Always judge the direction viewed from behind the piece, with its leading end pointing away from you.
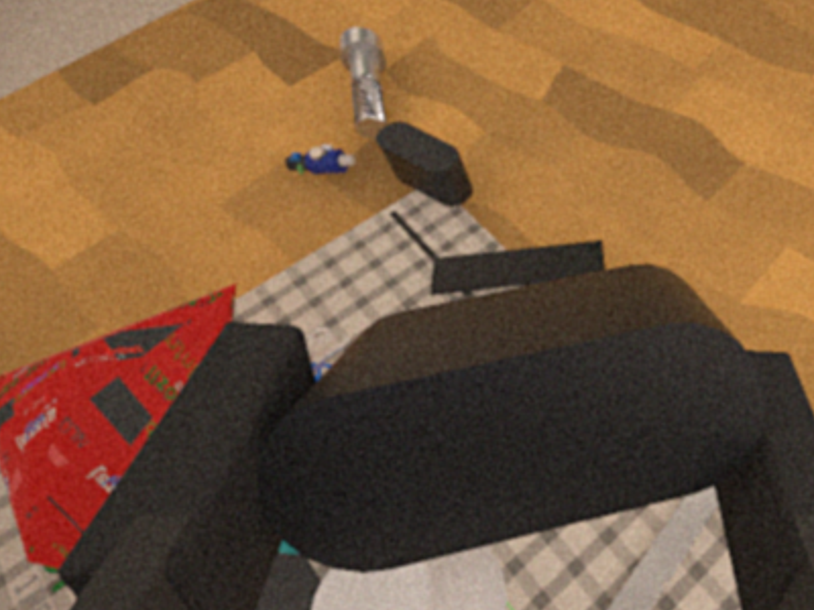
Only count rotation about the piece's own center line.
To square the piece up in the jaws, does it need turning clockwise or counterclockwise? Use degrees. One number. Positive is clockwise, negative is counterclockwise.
17
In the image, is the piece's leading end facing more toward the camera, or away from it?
away
